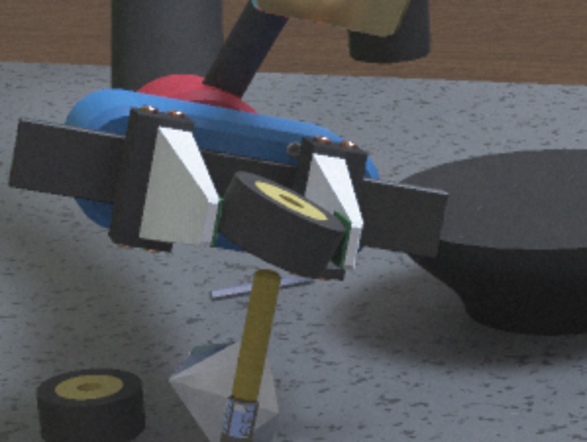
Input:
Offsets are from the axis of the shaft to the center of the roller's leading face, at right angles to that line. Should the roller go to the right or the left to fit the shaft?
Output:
It should go to the right.

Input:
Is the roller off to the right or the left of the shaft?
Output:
It's off to the left.

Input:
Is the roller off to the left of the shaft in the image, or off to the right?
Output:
It's off to the left.

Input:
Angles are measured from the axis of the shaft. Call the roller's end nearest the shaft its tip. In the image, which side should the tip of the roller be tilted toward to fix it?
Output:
Right

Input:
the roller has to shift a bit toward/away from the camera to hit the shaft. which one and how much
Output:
toward, 5.6 mm

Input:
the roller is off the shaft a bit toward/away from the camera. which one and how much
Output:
away, 5.6 mm

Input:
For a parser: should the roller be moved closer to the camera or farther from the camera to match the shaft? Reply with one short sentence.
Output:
It should be moved closer to the camera.

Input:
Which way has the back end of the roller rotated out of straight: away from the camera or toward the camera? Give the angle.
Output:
Away from the camera, 2°

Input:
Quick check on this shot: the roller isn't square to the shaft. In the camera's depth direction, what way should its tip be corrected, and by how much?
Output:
Away from the camera, 2°

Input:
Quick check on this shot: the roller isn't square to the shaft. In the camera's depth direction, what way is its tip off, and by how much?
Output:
Toward the camera, 2°
